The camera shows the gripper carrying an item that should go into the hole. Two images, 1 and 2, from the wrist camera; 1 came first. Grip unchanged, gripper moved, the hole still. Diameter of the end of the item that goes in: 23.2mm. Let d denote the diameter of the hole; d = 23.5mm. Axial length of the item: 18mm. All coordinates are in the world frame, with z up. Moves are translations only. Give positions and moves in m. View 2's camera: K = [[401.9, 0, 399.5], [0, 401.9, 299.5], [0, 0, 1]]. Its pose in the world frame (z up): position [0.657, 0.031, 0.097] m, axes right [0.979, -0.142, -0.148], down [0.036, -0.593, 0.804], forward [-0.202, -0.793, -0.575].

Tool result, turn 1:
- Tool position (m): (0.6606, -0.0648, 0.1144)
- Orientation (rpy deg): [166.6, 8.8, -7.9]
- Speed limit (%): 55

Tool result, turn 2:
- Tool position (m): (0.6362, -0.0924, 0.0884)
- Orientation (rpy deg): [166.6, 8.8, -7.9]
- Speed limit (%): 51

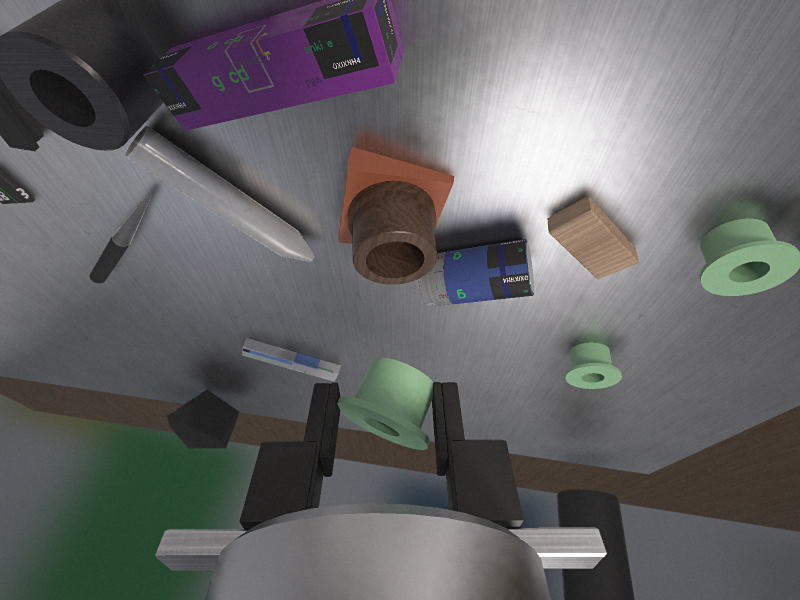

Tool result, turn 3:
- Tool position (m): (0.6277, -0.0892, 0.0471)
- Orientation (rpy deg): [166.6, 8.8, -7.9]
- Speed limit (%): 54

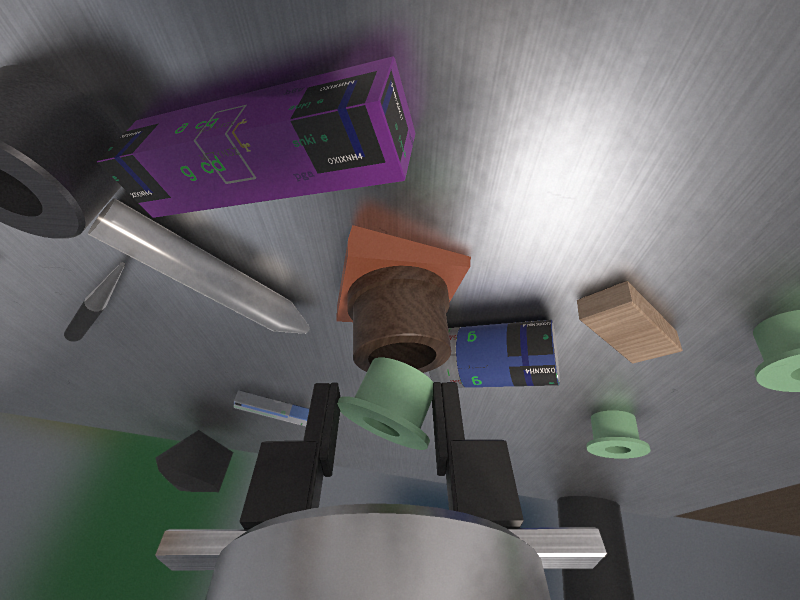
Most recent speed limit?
54%
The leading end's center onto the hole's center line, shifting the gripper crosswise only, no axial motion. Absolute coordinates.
(0.6277, -0.0892, 0.0471)
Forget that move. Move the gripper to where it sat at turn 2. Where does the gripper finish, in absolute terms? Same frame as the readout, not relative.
(0.6362, -0.0924, 0.0884)
